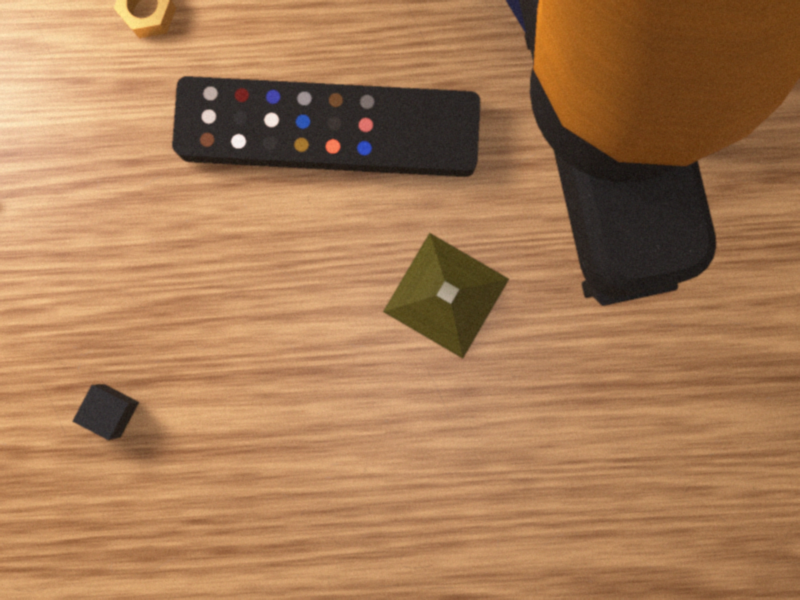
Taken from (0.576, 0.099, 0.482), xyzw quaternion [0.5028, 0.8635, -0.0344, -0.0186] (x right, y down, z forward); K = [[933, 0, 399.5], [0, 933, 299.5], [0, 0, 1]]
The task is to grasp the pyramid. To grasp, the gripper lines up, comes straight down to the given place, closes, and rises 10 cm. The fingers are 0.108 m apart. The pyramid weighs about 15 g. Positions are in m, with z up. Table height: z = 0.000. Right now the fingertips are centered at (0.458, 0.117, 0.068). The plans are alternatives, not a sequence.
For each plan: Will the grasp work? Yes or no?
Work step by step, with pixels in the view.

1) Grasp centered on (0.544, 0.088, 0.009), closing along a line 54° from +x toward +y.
Open fingertips: (370, 210) and (457, 403)
Their height above the table: 0.009 m
Way in: clear.
The fingers overlap it by 0.004 m from their tips.
They meet a corner or a slope.
That's too steep for friction to hold.
Answer: No

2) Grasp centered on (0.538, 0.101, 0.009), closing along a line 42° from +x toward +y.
Open fingertips: (420, 205) and (465, 412)
Their height above the table: 0.009 m
Way in: clear.
The fingers overlap it by 0.009 m from their tips.
They meet a corner or a slope.
That's too steep for friction to hold.
Answer: No
